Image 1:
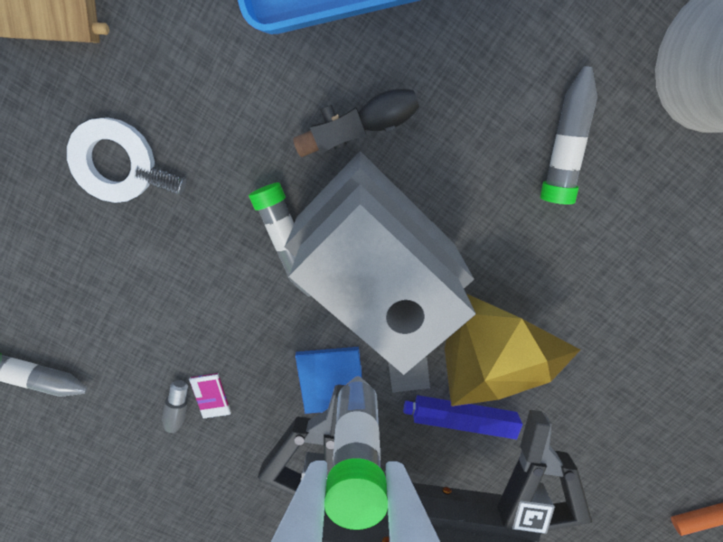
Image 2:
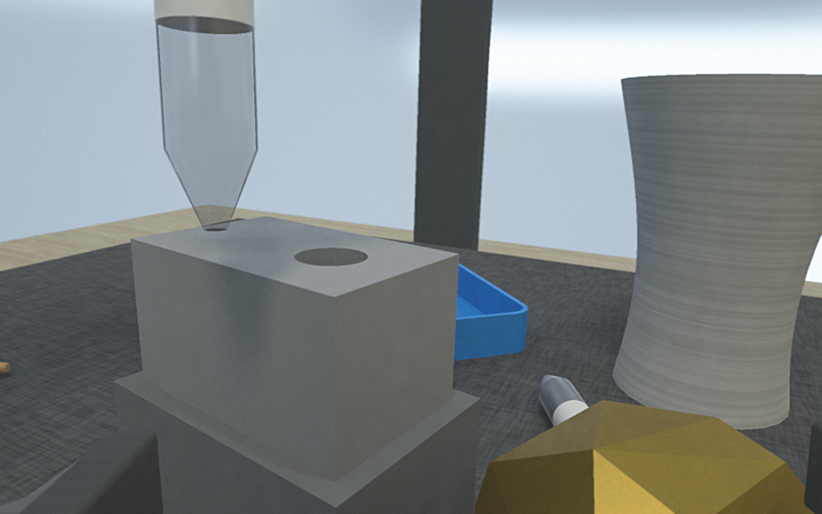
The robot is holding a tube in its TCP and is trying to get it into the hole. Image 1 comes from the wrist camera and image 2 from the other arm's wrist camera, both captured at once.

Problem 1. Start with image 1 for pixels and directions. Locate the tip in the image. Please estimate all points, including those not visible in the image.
(357, 380)
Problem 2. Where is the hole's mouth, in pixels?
(405, 317)
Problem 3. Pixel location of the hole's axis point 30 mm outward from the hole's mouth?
(412, 356)
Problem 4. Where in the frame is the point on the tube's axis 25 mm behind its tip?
(357, 417)
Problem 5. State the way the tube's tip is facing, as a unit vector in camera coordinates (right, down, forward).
[0.01, -0.32, 0.95]
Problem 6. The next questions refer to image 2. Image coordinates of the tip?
(215, 229)
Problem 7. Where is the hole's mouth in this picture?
(331, 256)
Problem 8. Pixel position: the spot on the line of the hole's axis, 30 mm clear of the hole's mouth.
(330, 111)
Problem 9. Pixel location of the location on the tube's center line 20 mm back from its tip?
(209, 105)
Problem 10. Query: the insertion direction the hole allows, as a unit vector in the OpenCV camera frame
[-0.03, 0.97, 0.25]
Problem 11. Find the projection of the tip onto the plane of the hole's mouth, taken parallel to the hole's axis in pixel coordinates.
(219, 290)
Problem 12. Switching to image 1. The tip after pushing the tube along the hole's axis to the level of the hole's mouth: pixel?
(357, 365)
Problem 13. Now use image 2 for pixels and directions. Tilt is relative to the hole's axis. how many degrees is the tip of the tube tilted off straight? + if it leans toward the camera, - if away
+3°
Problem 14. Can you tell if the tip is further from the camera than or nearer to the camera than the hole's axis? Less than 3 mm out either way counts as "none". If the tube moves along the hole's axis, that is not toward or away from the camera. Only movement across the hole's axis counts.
Nearer
